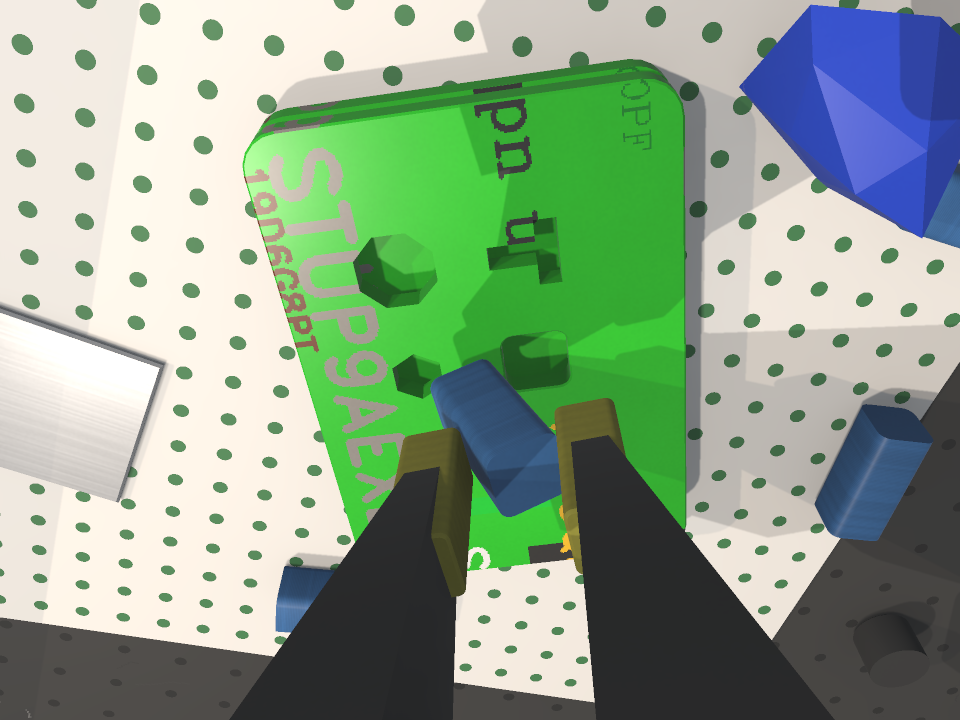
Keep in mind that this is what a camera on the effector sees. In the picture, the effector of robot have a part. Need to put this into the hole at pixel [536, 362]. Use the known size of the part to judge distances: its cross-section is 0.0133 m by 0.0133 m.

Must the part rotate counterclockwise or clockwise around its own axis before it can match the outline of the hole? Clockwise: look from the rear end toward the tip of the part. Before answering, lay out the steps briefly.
Across its tip, its midline runs from (436, 409) to (497, 383)
Matched to the hole, that would run from (435, 406) to (498, 385)
So it's rolled about 6° counterclockwise
Final answer: Clockwise
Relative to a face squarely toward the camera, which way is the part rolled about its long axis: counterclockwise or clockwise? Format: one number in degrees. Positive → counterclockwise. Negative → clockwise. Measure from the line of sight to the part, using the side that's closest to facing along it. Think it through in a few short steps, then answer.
Across its tip, its midline runs from (436, 409) to (497, 383)
Square to the camera, that would run from (440, 416) to (493, 375)
So it's rolled about 17° clockwise
Final answer: -17
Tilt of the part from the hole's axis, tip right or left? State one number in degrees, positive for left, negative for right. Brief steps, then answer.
Tip at (467, 396)
30 mm back along its center line: (527, 473)
If it were straight, that would be at (468, 499)
The difference has a component of 60.3 px right
At about 5.92 px/mm, that's 60.3 / 5.92 = 10.2 mm
Its rear end leans asin(10.2 / 30) = 20° that way, so its tip points left
Final answer: +20
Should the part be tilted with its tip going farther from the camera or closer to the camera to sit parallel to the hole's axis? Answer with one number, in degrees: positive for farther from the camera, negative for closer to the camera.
-6
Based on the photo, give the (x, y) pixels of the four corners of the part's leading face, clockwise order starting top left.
(427, 381), (489, 355), (505, 409), (445, 435)
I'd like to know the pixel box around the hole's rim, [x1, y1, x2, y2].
[500, 330, 571, 392]
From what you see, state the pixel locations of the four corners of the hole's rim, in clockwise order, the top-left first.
(500, 338), (566, 330), (571, 384), (508, 392)
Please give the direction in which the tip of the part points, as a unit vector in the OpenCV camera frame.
[-0.35, -0.40, 0.85]
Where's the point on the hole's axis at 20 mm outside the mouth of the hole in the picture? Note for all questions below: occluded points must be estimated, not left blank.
(544, 421)
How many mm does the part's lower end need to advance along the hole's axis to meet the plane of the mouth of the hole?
9.3 mm
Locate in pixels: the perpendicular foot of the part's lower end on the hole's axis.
(540, 387)
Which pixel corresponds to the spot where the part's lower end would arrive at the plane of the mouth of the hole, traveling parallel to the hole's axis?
(466, 369)
